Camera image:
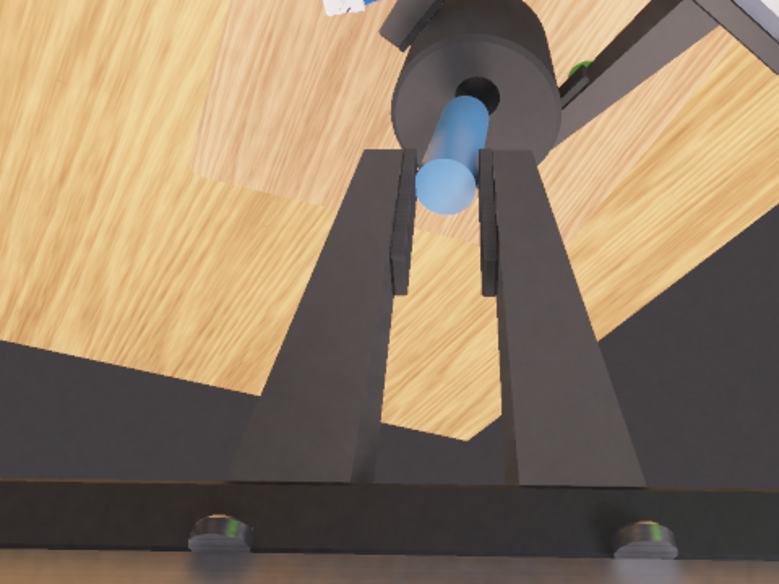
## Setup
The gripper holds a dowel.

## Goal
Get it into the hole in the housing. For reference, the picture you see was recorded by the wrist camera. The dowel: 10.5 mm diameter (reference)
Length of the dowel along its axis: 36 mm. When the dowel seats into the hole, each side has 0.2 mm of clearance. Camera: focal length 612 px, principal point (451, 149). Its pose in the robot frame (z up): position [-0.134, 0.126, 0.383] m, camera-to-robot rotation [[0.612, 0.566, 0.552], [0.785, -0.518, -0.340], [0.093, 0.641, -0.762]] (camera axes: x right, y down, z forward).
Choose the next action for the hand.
Tilt the dowel's back end 3° right and 6° to the far side, pivoting on its tip. Shift the dowel 2 mm right. Then push it straight in.
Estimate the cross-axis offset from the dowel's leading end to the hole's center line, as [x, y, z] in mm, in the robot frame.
[1.4, 1.8, 0.4]
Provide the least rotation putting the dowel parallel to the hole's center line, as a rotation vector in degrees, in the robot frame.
[2, 7, 0]
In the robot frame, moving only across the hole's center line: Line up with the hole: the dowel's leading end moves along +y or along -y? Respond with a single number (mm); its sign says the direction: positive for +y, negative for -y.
+2
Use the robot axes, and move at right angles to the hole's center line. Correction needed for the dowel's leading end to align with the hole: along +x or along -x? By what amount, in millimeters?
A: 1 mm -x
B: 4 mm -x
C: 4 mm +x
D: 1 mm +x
D
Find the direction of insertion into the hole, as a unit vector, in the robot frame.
[0.25, 0.00, -0.97]
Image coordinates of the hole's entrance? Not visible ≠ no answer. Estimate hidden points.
(477, 97)
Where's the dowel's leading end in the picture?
(465, 118)
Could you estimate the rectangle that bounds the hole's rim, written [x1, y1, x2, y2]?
[454, 76, 500, 118]
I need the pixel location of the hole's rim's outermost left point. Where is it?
(454, 95)
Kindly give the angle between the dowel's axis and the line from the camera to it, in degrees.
20°
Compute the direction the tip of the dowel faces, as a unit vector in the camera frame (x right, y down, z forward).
[0.12, -0.37, 0.92]
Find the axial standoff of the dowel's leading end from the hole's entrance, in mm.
12 mm
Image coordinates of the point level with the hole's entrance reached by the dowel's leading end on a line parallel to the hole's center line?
(467, 97)
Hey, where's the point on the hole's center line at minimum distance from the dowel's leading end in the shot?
(475, 119)
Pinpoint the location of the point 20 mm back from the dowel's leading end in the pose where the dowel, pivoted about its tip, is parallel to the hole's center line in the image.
(460, 163)
